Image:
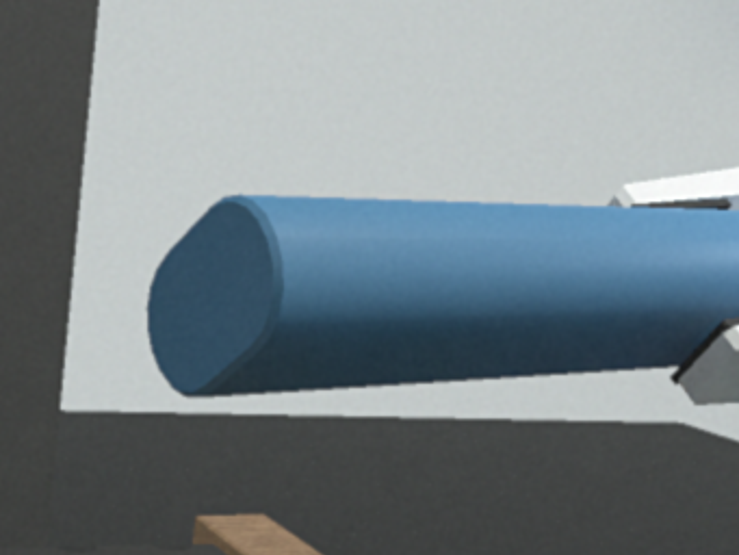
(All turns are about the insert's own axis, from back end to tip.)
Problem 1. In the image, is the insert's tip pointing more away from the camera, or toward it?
toward
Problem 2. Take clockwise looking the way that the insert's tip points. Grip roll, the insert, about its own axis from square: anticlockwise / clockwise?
anticlockwise
